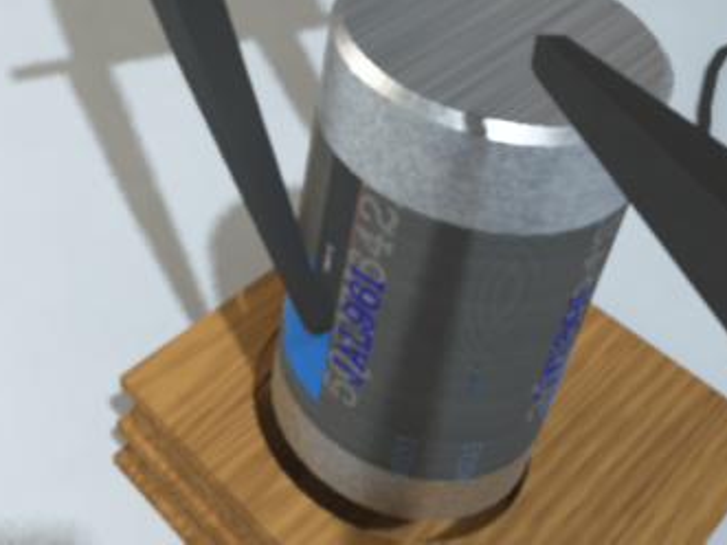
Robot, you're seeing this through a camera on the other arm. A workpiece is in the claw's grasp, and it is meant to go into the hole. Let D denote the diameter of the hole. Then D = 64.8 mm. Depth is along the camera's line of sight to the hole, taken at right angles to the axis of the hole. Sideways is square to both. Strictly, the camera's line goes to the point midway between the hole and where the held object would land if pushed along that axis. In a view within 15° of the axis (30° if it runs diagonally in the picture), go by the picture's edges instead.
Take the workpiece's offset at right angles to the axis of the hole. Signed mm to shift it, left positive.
1.6 mm

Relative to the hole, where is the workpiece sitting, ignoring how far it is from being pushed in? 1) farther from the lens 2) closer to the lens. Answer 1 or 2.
2

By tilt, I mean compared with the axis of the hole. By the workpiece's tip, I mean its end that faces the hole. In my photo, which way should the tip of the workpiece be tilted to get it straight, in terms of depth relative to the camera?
Away from the camera

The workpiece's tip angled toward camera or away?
toward

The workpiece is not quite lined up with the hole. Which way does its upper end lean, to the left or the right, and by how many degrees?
To the left, 3°

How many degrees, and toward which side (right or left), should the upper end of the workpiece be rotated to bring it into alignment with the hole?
3° to the right
